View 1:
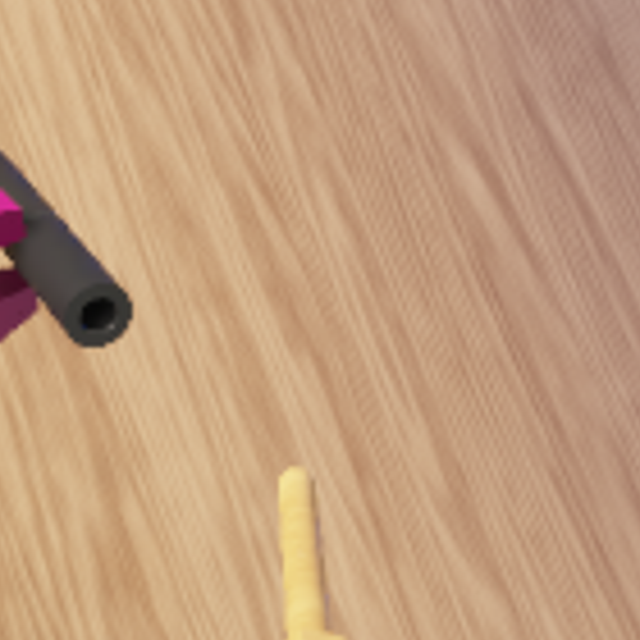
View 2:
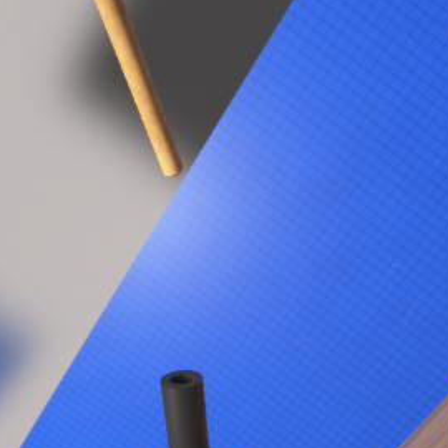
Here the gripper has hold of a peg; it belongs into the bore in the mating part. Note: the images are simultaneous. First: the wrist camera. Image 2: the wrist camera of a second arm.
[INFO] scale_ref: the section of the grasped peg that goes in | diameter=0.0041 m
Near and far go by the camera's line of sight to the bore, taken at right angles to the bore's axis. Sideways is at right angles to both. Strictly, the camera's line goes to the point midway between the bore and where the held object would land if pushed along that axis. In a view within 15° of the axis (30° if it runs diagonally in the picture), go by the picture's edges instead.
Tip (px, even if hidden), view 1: [296, 482]
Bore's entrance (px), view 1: [98, 316]
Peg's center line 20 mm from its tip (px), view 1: [303, 559]
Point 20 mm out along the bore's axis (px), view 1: [159, 390]
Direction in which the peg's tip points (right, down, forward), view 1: [-0.10, -0.34, 0.94]
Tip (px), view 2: [174, 172]
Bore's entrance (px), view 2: [181, 379]
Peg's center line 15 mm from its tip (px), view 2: [146, 97]
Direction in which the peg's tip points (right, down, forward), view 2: [0.26, 0.62, 0.74]
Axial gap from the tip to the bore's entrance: 41.2 mm
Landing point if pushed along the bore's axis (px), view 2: [193, 364]
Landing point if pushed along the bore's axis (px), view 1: [154, 319]

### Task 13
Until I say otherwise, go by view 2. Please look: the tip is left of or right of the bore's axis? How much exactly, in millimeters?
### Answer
Right, 2.9 mm

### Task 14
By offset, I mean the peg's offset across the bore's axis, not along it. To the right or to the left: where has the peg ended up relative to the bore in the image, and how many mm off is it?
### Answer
To the right, 2.9 mm

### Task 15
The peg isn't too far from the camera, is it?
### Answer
Yes, it is.

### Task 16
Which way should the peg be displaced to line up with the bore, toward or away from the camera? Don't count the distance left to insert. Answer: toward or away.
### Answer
toward

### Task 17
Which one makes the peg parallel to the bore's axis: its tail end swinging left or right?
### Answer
Right

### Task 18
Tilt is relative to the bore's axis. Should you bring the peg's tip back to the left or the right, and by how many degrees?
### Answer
The left, 15°

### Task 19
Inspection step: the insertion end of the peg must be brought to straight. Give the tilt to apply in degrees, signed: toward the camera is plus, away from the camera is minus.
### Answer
24°

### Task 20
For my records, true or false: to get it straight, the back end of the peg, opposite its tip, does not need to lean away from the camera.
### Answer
False

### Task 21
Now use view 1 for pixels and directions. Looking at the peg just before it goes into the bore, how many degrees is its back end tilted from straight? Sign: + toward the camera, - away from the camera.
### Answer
+25°

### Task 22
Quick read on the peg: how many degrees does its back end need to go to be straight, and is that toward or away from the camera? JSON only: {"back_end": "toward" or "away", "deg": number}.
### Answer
{"back_end": "away", "deg": 25}
